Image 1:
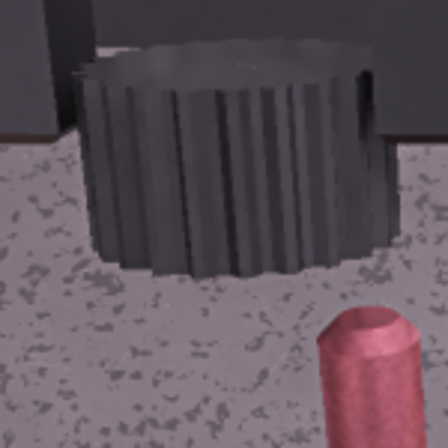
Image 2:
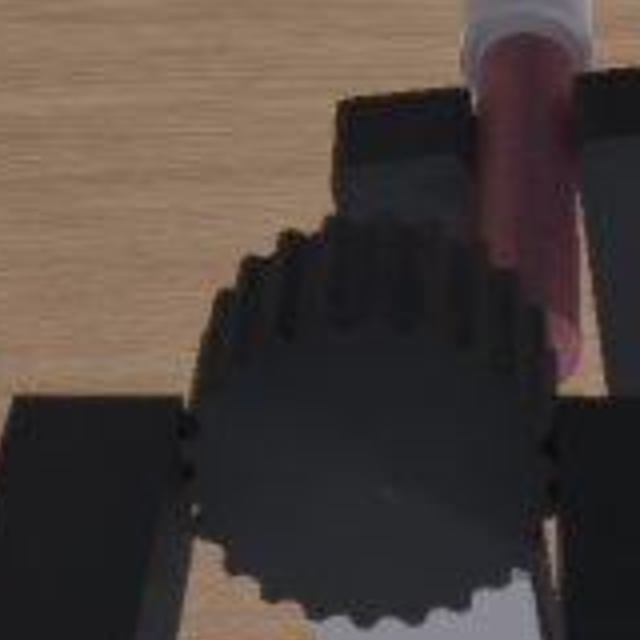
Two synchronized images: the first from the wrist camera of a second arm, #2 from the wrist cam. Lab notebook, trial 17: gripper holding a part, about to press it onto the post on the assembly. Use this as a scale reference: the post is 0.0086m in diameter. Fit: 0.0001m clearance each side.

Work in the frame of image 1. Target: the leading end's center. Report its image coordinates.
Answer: (247, 237)
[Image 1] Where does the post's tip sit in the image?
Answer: (366, 317)
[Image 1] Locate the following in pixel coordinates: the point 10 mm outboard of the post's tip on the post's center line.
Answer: (357, 200)
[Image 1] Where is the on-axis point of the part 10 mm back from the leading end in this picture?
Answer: (238, 115)
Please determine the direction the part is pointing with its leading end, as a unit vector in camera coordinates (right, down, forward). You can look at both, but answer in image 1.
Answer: [0.02, 0.90, 0.44]
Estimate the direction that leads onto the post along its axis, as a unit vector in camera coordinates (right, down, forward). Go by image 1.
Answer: [0.04, 0.85, 0.53]
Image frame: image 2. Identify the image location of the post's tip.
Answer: (524, 364)
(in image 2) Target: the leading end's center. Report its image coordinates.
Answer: (379, 367)
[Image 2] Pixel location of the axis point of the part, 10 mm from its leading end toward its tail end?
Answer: (372, 445)
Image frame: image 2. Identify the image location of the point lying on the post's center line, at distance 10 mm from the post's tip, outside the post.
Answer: (523, 451)
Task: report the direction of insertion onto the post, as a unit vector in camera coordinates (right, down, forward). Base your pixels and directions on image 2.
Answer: [0.01, -0.67, 0.74]
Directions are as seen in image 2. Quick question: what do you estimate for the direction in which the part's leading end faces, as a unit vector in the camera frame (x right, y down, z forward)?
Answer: [0.00, -0.59, 0.81]
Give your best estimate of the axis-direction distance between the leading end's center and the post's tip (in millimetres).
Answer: 5.4 mm
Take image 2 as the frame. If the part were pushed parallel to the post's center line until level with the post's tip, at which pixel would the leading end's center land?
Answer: (382, 321)
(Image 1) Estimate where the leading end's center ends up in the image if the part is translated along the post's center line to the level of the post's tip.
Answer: (254, 298)
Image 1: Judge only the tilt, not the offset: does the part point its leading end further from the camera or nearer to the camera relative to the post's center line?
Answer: Nearer
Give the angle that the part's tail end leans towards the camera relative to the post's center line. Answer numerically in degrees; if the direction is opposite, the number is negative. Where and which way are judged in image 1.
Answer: -6
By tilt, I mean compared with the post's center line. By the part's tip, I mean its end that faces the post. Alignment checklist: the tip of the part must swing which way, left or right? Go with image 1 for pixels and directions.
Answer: right
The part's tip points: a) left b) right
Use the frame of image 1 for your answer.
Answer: a
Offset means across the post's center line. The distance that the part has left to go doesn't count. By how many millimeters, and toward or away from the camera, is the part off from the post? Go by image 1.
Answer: 6.2 mm away from the camera.
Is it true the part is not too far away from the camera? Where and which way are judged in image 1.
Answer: No
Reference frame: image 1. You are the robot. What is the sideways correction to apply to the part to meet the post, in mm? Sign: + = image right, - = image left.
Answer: +9.2 mm
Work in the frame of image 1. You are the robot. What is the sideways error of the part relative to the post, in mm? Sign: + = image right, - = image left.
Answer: -9.2 mm
